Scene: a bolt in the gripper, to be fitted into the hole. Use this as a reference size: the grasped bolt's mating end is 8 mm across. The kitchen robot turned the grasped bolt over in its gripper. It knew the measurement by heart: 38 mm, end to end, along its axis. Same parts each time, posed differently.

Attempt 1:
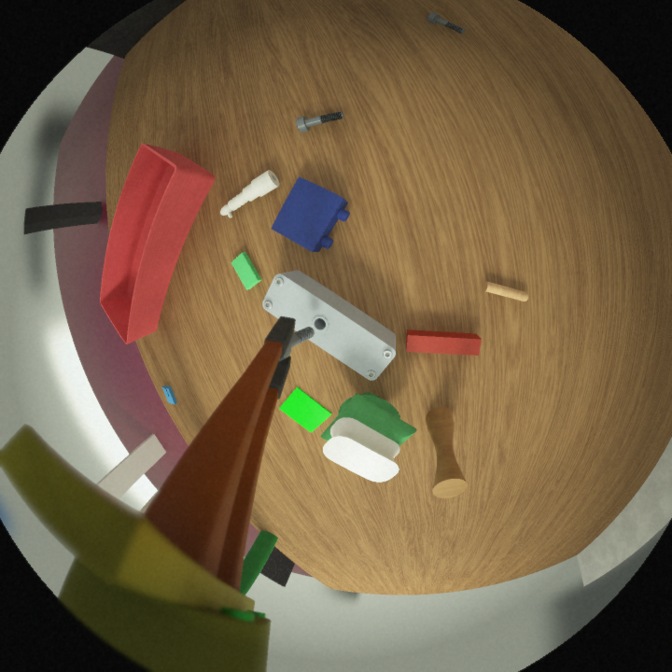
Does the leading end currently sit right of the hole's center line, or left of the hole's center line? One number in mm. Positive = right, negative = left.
-3.5
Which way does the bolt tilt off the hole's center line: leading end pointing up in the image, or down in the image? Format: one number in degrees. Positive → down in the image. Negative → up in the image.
3
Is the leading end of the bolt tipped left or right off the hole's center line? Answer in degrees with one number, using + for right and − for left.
13
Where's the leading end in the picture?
(309, 332)
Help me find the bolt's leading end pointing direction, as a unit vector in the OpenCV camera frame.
[0.44, -0.26, 0.86]

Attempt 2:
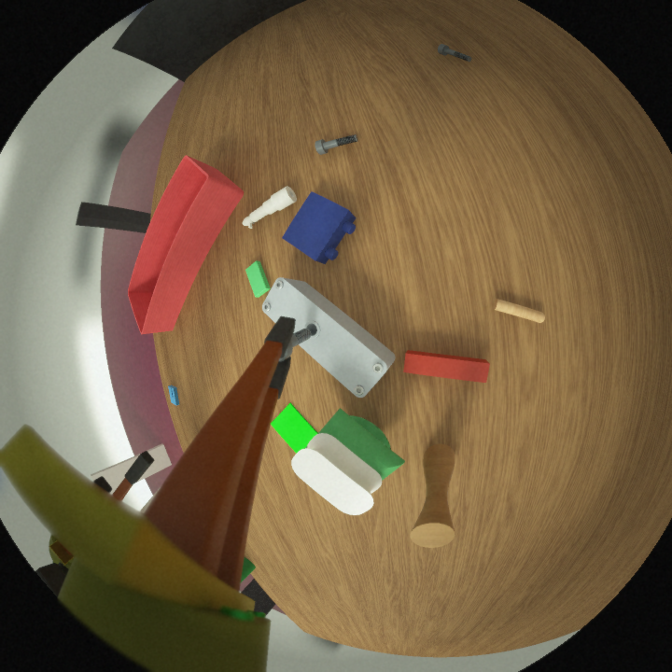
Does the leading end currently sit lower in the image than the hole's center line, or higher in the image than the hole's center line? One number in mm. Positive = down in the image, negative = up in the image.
2.1
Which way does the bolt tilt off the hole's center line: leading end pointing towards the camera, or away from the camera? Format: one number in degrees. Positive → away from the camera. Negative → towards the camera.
1
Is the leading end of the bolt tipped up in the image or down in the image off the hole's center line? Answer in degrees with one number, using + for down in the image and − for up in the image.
-8
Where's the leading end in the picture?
(306, 333)
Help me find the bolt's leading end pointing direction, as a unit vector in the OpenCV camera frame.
[0.35, -0.24, 0.91]

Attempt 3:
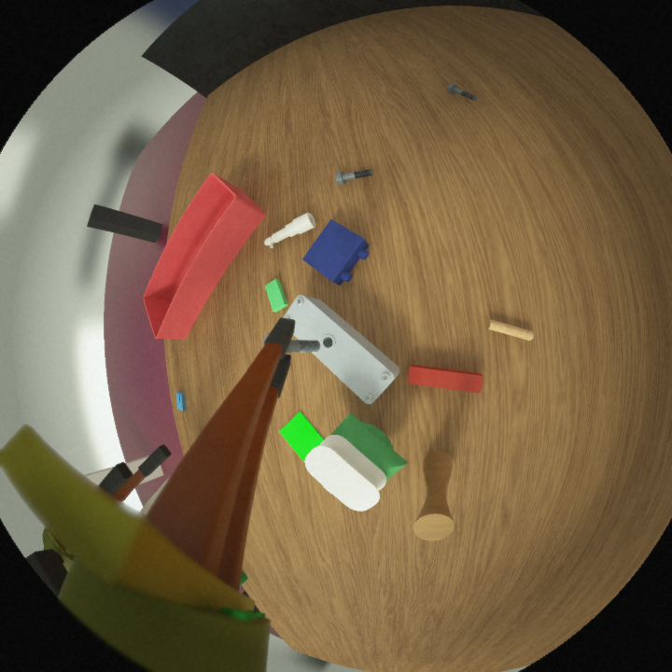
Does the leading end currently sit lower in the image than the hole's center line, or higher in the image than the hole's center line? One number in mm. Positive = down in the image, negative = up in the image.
2.0
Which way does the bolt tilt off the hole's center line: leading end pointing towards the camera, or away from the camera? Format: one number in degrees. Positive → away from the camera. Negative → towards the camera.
-16
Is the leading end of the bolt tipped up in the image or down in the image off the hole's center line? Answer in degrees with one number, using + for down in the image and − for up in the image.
3
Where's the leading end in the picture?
(316, 346)
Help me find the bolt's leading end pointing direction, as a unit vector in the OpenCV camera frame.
[0.63, 0.02, 0.77]

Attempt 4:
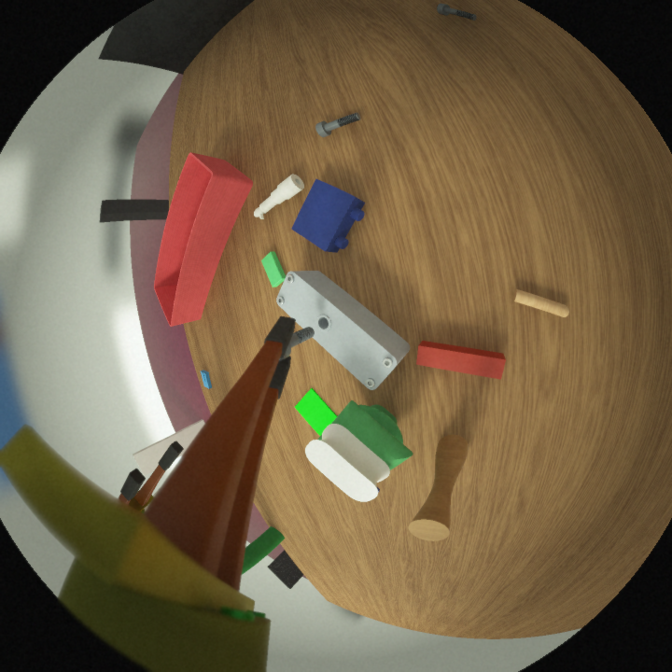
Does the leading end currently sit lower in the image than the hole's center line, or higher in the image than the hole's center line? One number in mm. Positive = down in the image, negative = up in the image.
2.6
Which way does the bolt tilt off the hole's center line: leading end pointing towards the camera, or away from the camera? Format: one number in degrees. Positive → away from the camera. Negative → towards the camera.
4
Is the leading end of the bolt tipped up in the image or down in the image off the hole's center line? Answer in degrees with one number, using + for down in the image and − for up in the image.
-3
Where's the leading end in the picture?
(309, 332)
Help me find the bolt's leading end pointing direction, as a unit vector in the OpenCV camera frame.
[0.44, -0.26, 0.86]
